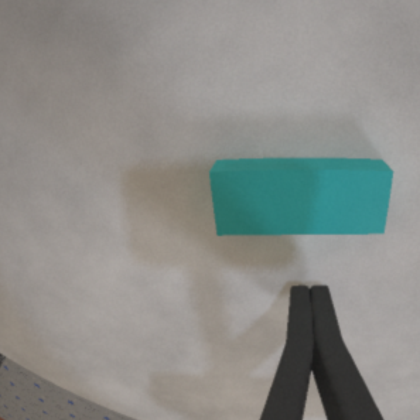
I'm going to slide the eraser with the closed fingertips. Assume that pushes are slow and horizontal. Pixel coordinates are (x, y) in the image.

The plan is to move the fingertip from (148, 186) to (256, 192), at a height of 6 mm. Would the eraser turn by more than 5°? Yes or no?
No
